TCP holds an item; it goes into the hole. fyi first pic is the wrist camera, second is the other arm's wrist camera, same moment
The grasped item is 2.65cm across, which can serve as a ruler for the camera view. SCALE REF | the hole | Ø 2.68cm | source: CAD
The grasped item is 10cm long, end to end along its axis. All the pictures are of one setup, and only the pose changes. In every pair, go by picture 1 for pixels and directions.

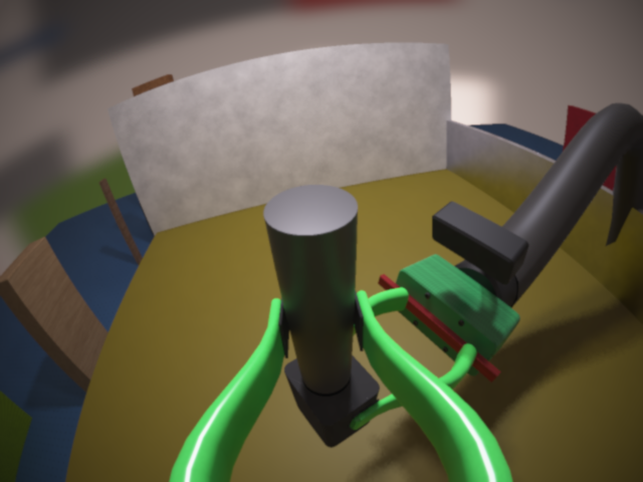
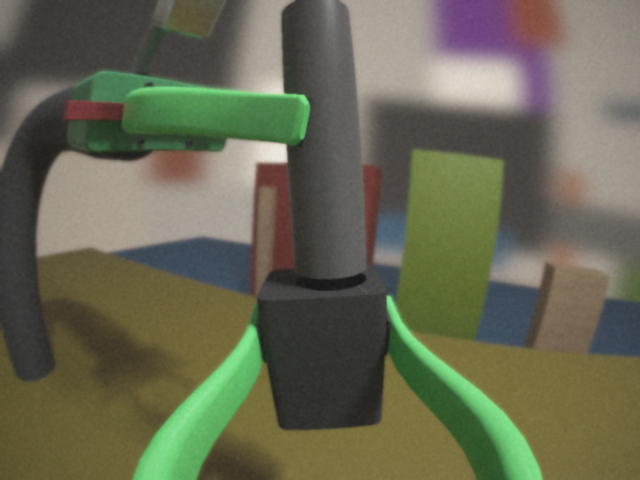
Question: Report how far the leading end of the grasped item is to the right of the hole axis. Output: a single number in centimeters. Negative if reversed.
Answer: 0.00
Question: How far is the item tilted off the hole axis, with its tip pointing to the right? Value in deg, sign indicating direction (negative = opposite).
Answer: 0
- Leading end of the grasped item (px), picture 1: (326, 370)
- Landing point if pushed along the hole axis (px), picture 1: (326, 374)

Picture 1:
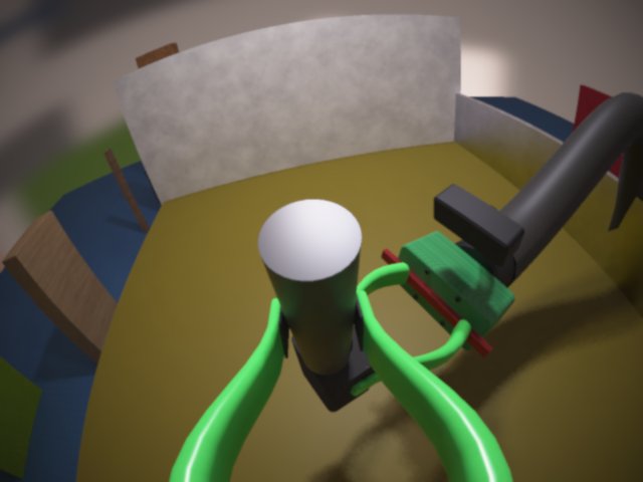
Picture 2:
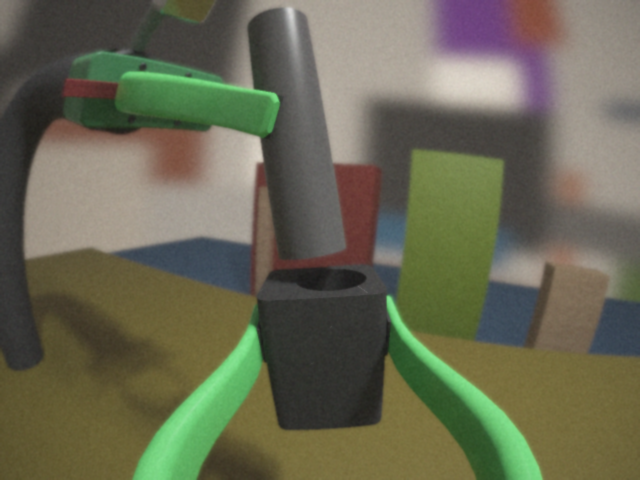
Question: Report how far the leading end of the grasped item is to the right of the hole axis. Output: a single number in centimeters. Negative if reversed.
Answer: -0.27
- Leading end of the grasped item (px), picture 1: (326, 351)
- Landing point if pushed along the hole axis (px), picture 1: (326, 358)

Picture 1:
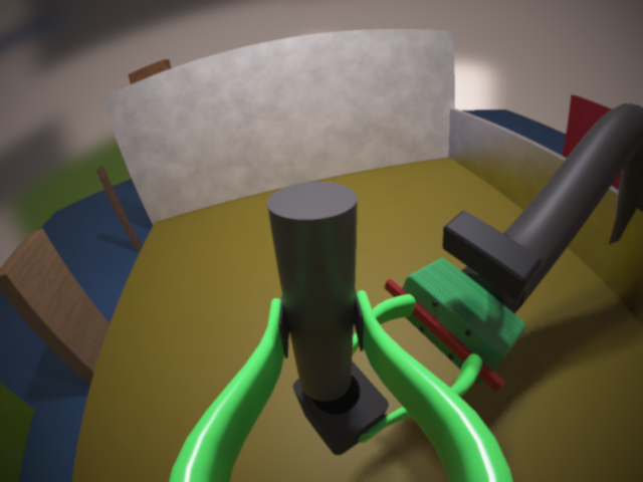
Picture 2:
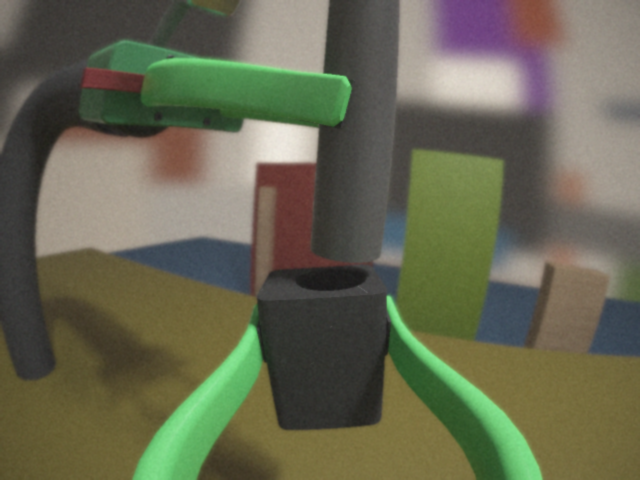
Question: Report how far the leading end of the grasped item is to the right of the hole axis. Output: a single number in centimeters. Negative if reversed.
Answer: -0.49
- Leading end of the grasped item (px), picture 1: (325, 378)
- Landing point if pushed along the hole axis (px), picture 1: (326, 385)

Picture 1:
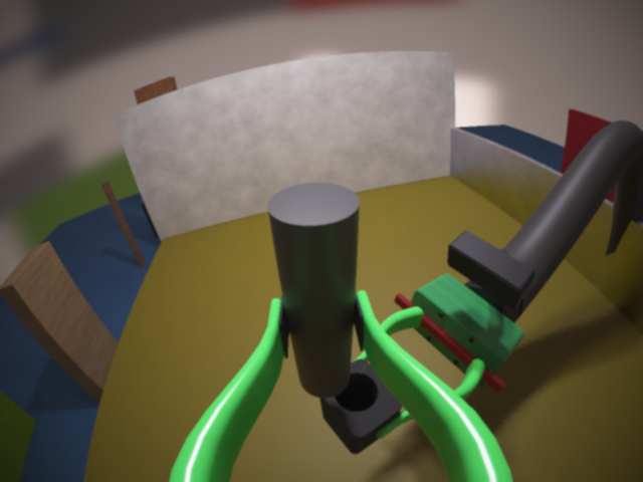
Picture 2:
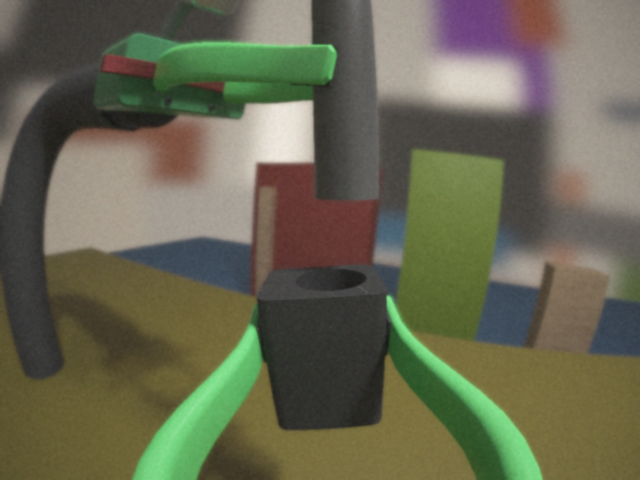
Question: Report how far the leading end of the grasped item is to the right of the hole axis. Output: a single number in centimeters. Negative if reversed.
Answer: -1.79
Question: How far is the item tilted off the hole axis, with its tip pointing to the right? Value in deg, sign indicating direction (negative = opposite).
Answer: -1
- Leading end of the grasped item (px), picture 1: (324, 375)
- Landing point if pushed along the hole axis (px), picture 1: (326, 395)

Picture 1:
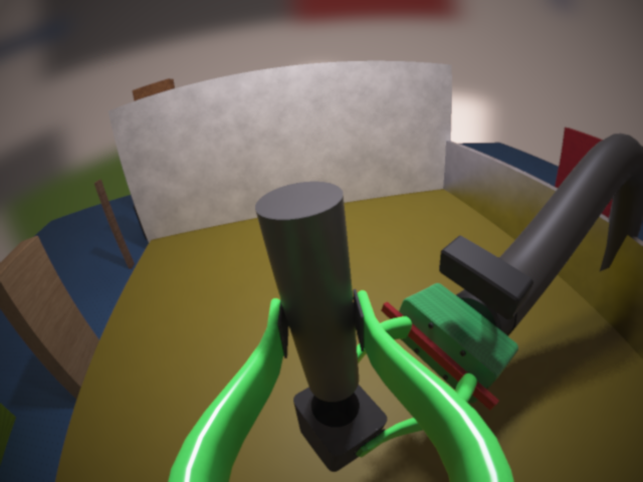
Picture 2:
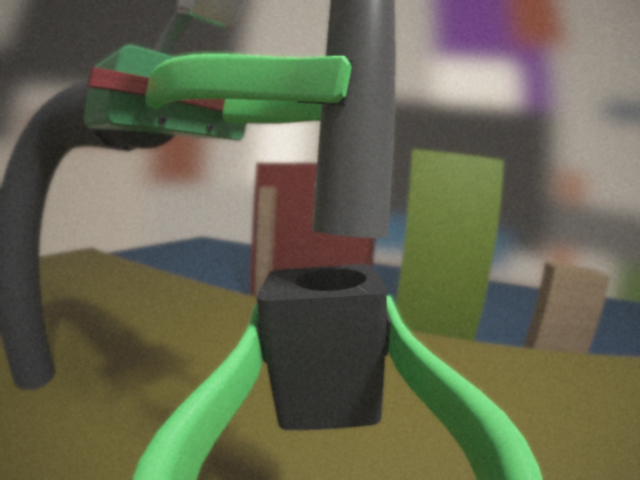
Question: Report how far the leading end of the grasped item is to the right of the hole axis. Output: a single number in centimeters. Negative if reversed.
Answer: -0.21
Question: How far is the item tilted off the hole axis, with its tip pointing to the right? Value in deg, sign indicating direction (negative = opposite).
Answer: 8
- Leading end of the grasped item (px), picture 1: (333, 379)
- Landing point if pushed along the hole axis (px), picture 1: (332, 392)
